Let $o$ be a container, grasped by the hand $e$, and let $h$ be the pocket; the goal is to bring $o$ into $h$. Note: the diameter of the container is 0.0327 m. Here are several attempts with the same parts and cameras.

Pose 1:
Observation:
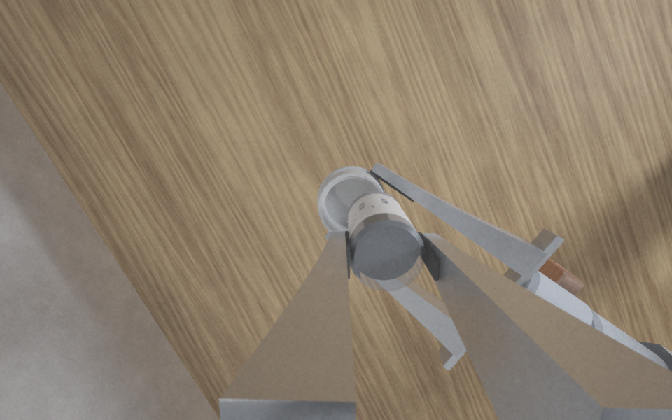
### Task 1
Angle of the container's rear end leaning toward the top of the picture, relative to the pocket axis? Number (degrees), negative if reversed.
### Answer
1

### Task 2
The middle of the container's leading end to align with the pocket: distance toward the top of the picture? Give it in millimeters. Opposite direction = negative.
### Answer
1.8

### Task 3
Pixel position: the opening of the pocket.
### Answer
[352, 207]

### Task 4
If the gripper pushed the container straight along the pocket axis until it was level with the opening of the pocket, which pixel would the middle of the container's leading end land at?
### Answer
[372, 210]

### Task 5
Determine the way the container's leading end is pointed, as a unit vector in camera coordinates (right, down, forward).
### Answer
[0.02, -0.24, 0.97]

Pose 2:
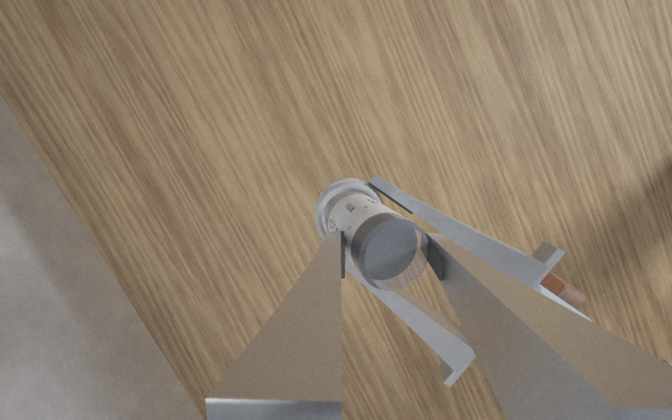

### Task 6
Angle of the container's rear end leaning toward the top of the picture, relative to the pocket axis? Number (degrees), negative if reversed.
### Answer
-1

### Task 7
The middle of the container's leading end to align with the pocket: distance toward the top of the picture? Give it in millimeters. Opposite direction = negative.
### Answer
-4.4

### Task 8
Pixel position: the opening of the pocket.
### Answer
[350, 219]

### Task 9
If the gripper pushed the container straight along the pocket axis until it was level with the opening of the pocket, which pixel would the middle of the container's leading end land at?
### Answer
[350, 212]

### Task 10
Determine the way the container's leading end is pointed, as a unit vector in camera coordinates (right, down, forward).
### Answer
[-0.25, -0.23, 0.94]

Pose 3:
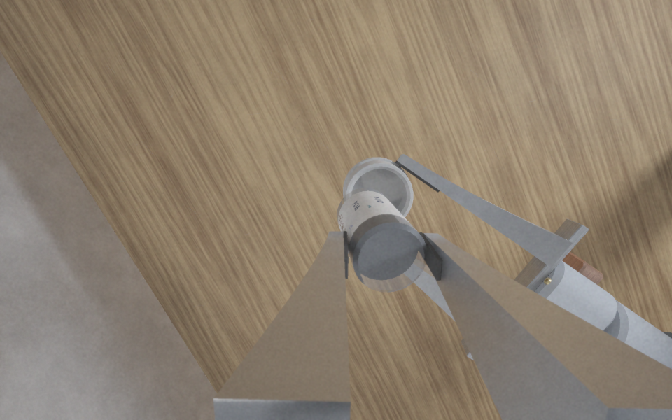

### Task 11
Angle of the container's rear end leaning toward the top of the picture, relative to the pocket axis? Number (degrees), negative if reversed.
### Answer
-2

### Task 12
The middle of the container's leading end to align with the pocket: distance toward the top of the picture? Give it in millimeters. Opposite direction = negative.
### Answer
5.5

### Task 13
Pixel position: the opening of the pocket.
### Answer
[379, 197]

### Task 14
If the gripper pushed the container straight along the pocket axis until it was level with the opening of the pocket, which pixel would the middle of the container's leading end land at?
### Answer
[361, 205]

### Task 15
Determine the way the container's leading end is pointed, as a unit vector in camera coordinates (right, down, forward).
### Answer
[-0.10, -0.28, 0.95]

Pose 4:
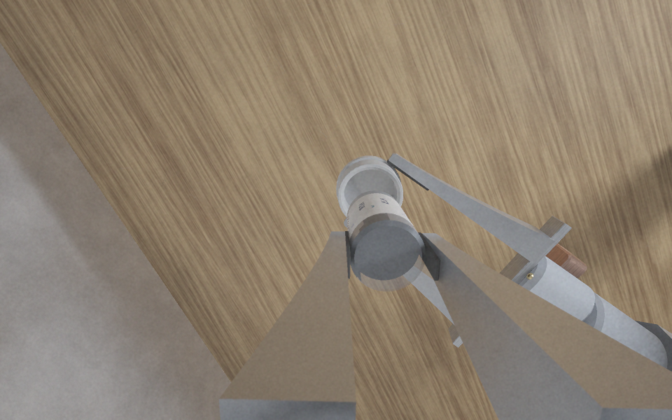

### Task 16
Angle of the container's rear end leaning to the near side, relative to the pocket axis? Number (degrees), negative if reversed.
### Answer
4

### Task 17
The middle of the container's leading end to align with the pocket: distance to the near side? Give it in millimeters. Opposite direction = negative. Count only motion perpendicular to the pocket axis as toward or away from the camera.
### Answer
3.6

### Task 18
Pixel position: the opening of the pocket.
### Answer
[370, 196]

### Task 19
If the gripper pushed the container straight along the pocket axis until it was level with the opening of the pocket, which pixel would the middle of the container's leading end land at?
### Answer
[370, 201]

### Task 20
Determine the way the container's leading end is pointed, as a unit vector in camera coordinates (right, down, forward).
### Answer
[0.01, -0.24, 0.97]

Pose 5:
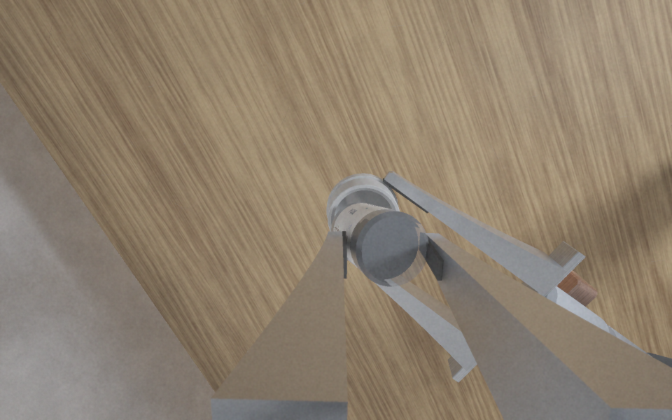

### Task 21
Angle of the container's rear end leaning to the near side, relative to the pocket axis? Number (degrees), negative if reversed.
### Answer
12

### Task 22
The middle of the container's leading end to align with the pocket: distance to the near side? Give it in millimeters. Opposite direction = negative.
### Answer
3.6

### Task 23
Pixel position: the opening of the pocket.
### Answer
[364, 219]

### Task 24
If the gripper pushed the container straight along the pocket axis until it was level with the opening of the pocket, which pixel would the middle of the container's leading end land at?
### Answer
[356, 226]

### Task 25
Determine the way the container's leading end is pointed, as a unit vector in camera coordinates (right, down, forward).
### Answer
[-0.18, -0.08, 0.98]

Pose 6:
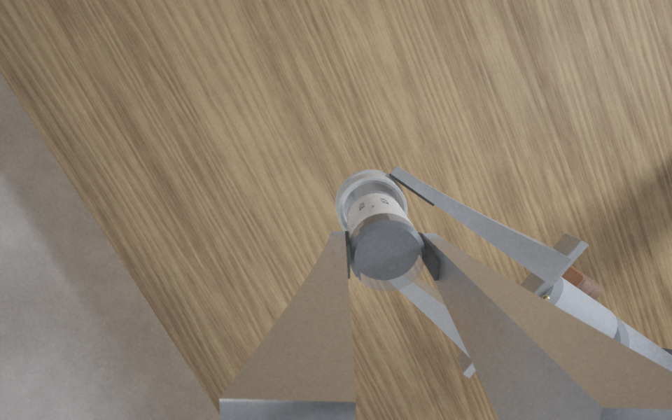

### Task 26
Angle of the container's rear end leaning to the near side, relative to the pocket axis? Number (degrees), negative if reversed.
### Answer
0

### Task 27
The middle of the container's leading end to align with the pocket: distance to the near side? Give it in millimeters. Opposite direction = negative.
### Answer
0.0

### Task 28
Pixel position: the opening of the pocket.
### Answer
[372, 211]

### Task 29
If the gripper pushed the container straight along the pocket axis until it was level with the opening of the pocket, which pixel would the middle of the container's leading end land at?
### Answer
[372, 211]

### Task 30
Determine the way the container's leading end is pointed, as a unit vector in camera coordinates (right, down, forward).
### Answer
[0.01, -0.24, 0.97]

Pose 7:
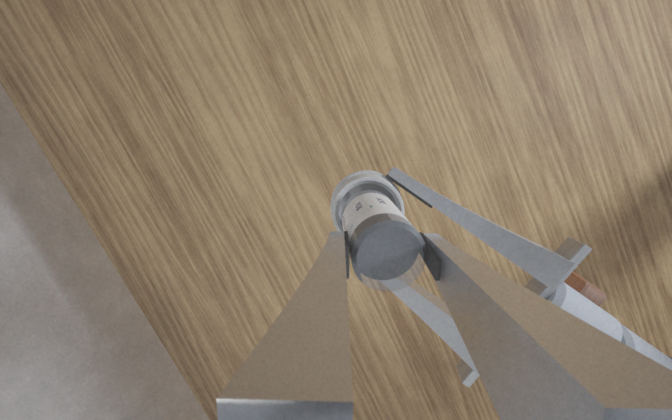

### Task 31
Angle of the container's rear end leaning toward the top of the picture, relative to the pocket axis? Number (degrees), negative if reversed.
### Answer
-2

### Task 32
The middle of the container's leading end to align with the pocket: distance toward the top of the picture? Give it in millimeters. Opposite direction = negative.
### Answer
0.8

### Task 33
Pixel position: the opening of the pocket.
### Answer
[368, 213]

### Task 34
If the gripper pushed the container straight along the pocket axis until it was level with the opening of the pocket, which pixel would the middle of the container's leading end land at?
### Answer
[367, 214]

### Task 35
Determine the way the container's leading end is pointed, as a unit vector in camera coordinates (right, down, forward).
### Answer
[-0.05, -0.25, 0.97]
